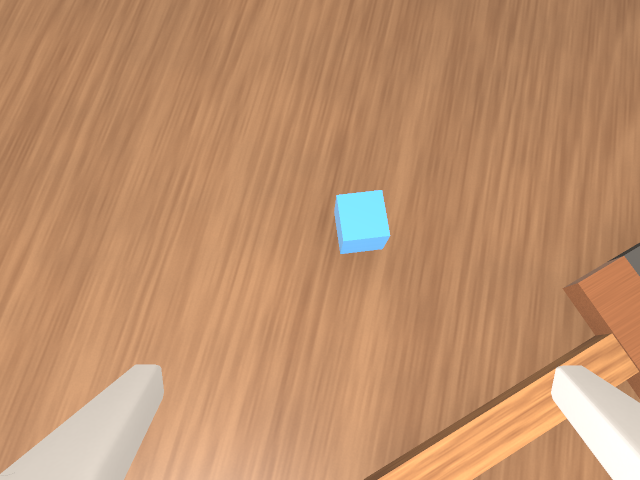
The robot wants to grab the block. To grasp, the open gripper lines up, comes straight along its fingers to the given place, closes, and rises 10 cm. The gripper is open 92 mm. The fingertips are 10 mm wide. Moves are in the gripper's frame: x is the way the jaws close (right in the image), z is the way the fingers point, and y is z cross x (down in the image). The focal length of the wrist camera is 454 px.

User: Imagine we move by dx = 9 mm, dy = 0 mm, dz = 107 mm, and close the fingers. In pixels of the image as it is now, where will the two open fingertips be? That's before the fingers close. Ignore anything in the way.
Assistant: [257, 236] and [457, 237]

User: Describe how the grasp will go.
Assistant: It's held firmly, and lifts cleanly.
